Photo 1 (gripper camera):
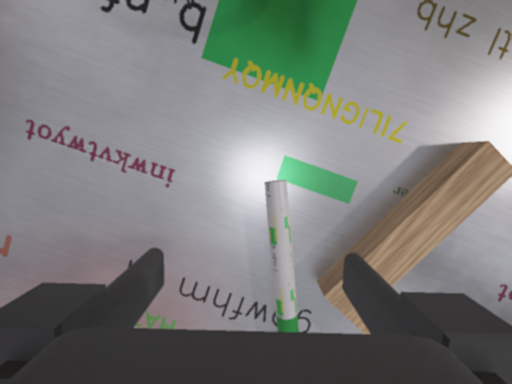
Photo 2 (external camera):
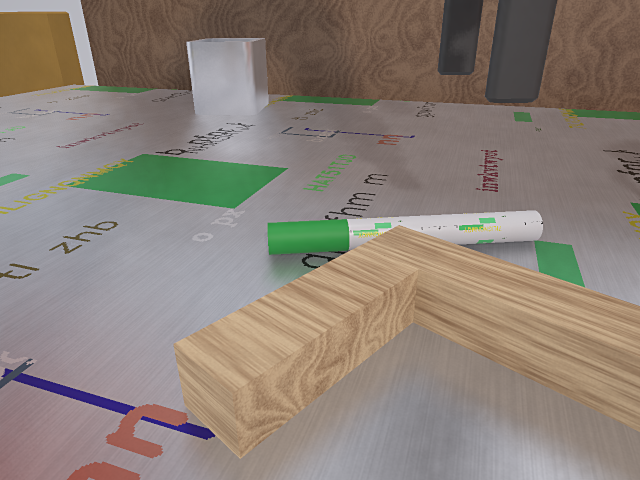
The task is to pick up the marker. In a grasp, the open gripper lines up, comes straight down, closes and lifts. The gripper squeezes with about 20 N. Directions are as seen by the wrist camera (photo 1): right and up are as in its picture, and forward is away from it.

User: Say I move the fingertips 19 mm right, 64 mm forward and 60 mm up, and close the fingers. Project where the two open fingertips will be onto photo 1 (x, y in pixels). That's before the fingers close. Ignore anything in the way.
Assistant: [222, 157] and [340, 160]

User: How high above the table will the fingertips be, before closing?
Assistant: 6 mm

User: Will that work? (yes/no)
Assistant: no
